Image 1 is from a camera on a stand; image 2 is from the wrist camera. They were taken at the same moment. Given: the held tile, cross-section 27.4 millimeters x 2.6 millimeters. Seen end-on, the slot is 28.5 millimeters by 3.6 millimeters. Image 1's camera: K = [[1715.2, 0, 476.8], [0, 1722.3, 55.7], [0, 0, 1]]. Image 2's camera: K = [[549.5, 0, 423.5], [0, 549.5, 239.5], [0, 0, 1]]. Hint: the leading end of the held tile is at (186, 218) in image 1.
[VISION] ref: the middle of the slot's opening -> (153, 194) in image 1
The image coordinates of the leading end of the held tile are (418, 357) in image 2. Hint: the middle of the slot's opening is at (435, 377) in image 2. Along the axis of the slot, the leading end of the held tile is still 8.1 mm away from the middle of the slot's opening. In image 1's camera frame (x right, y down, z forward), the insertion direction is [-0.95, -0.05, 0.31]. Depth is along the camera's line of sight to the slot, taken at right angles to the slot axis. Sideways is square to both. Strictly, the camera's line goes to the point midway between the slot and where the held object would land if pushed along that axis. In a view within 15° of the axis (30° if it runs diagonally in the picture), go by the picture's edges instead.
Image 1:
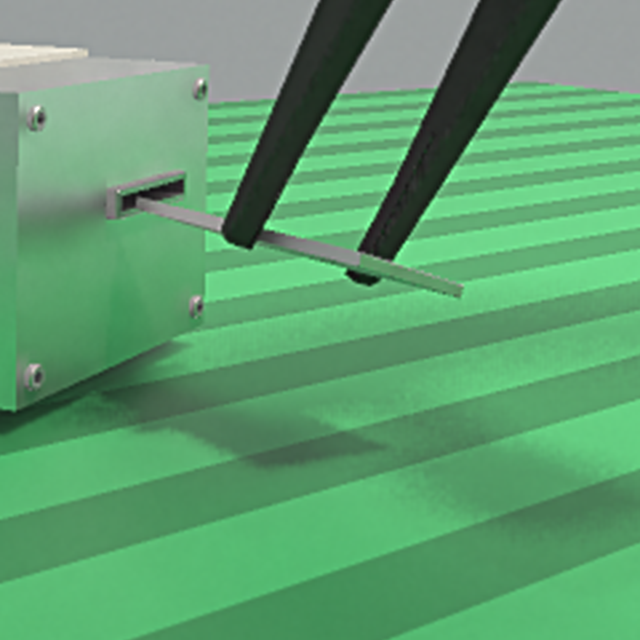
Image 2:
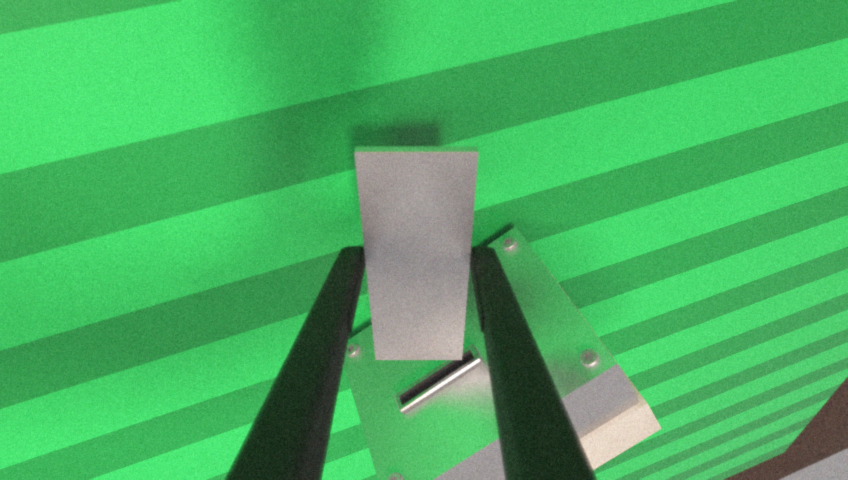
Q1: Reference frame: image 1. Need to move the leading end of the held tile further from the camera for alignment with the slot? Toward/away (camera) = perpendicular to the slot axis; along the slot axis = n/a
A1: No
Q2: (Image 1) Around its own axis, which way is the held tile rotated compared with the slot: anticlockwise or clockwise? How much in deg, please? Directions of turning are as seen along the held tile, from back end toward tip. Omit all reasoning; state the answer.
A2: Clockwise, 20 deg
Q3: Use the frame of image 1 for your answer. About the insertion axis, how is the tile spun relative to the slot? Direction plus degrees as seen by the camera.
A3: CW 20°
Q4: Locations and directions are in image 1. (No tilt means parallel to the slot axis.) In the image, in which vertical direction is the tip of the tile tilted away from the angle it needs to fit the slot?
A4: Up
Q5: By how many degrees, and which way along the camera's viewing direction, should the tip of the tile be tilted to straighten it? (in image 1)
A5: 29° toward the camera
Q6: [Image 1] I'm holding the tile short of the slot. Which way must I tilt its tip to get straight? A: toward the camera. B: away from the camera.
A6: A
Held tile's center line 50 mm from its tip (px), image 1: (321, 252)
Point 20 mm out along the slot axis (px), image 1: (234, 201)
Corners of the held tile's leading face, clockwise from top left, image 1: (137, 196), (235, 227), (232, 238), (133, 208)
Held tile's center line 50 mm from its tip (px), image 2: (417, 243)
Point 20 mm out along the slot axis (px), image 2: (405, 353)
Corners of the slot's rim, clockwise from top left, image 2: (398, 396), (470, 349), (474, 358), (402, 405)
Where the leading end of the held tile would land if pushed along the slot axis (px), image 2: (430, 366)
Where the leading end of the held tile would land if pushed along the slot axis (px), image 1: (153, 215)
